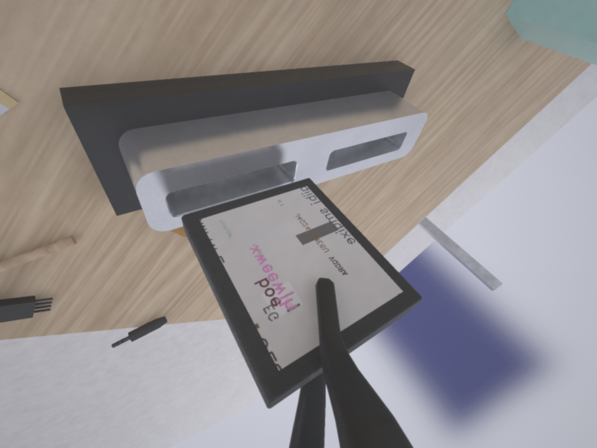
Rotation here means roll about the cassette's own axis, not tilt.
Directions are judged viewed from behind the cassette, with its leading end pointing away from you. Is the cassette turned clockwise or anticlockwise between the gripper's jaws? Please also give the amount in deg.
6.1 deg anticlockwise
